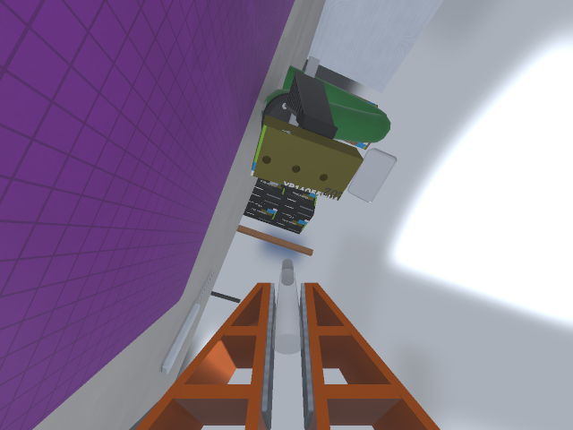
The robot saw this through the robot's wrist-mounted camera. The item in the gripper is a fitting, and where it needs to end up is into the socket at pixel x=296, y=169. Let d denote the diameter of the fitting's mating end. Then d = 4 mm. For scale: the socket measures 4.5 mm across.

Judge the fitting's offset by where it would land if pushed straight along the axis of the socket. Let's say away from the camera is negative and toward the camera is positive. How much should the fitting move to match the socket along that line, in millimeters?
+4.2 mm
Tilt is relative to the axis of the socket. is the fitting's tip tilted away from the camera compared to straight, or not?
yes
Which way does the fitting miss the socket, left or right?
left
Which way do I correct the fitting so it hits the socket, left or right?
right
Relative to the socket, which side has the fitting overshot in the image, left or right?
Left
